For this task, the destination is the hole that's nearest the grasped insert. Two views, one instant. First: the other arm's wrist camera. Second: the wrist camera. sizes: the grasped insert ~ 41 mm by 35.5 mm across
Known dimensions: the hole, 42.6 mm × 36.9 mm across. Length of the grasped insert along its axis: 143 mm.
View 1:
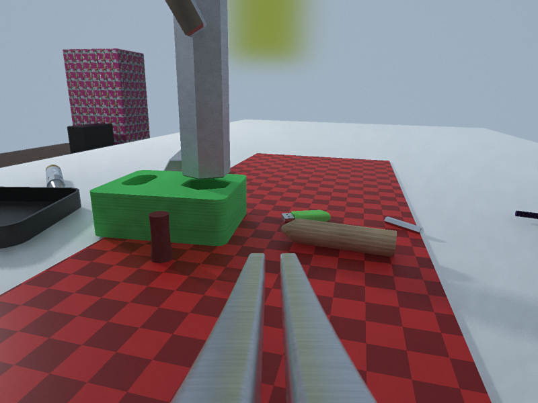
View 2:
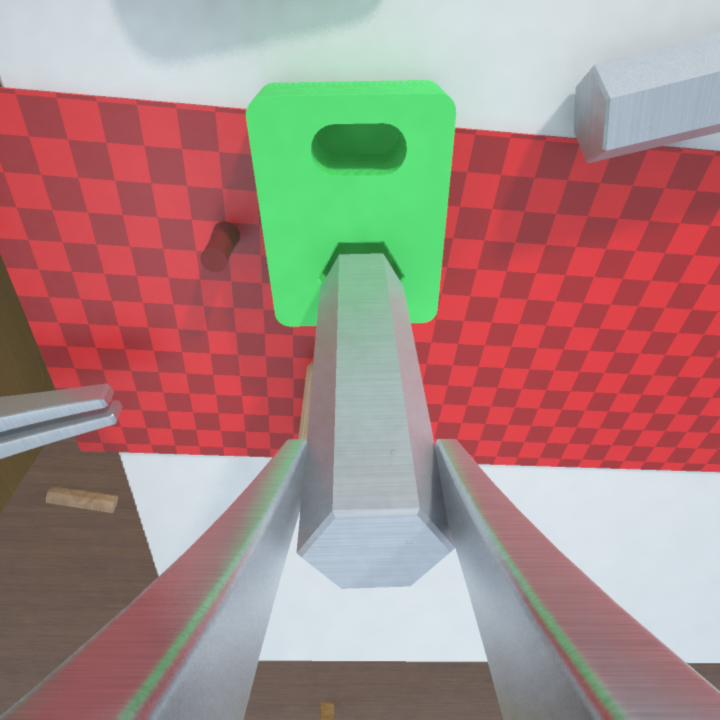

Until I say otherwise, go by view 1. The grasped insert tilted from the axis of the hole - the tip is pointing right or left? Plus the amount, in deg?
0 degrees
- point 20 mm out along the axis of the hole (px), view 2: [362, 298]
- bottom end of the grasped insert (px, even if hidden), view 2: [361, 286]
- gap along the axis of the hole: 7.8 mm
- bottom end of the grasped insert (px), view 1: [206, 174]
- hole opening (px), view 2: [361, 278]
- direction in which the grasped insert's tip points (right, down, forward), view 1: [-0.01, 0.96, 0.28]
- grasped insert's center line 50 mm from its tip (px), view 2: [364, 345]
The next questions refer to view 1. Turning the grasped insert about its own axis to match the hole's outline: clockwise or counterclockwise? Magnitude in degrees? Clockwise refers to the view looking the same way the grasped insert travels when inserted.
0 degrees
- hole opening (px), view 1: [206, 183]
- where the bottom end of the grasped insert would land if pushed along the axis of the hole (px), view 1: [207, 183]
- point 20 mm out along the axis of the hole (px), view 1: [205, 160]
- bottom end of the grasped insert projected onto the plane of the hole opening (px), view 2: [361, 279]
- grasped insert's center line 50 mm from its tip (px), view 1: [204, 113]
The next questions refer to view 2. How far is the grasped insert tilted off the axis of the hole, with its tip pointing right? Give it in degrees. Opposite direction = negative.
0
